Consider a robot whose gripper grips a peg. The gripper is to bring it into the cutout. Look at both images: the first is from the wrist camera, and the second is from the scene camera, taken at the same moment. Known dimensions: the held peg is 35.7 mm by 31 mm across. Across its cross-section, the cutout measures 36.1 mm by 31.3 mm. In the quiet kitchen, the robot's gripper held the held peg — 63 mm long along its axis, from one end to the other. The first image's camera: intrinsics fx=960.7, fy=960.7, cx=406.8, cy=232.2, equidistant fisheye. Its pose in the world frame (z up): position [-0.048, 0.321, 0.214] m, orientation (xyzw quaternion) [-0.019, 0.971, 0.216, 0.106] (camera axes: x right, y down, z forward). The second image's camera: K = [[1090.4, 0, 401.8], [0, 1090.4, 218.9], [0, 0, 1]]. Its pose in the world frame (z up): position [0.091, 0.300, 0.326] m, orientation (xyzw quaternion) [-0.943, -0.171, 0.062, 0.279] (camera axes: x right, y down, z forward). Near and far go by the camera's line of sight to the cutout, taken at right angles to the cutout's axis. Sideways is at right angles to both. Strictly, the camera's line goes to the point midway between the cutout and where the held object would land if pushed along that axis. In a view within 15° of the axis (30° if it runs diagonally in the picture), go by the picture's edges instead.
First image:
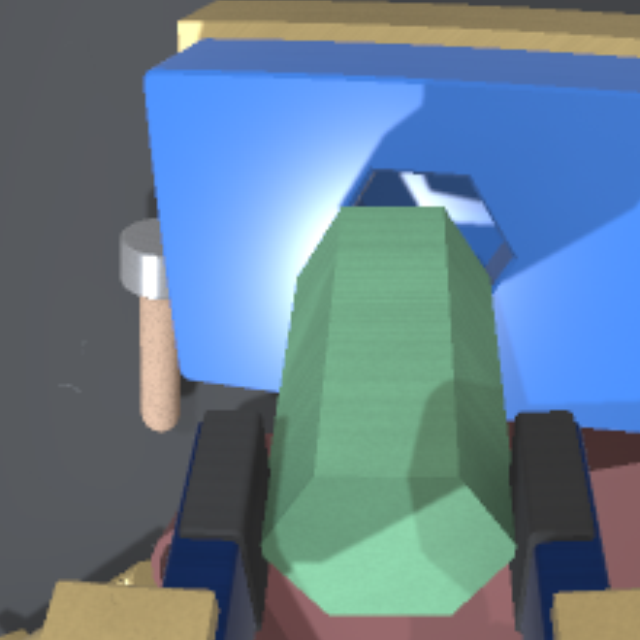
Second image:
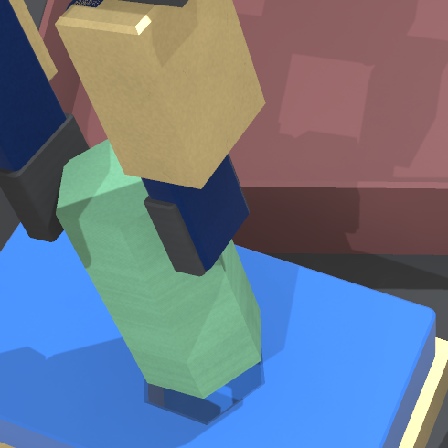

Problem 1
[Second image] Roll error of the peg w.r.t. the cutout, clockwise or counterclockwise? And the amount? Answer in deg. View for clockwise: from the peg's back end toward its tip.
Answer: 1 degree clockwise
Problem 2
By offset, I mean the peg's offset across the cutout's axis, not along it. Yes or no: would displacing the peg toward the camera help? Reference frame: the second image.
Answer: No
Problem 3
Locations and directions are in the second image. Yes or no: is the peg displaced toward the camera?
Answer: Yes
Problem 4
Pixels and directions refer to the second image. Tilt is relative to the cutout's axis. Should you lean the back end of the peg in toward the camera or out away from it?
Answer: toward
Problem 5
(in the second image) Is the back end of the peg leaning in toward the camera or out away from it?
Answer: away
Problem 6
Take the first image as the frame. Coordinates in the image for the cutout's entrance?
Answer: [419, 251]
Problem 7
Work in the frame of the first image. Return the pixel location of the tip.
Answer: [393, 277]
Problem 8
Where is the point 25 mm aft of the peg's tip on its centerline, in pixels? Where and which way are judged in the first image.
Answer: [391, 366]
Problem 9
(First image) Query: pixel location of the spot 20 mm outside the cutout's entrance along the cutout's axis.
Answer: [396, 300]
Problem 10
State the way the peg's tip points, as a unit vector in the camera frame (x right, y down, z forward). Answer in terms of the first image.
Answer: [0.00, -0.55, 0.84]
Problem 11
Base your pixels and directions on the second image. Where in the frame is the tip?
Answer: [204, 345]
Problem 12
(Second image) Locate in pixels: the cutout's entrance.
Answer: [202, 361]
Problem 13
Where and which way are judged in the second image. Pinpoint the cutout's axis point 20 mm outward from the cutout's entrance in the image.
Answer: [189, 328]
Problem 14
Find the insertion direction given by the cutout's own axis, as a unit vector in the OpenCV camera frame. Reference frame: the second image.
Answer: [0.02, 0.55, 0.84]
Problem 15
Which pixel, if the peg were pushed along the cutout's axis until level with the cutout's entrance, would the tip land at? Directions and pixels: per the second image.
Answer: [211, 363]
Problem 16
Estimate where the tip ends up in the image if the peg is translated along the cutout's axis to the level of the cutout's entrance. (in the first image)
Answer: [406, 251]
